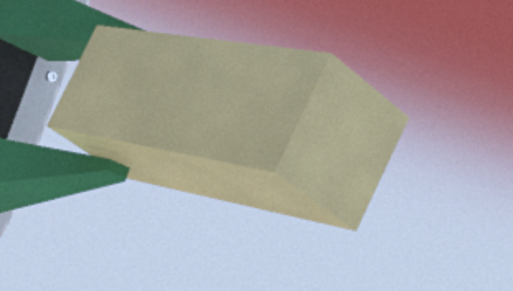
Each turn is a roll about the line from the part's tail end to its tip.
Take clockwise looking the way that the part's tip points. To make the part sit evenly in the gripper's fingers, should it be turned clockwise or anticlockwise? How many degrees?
clockwise, 7 deg
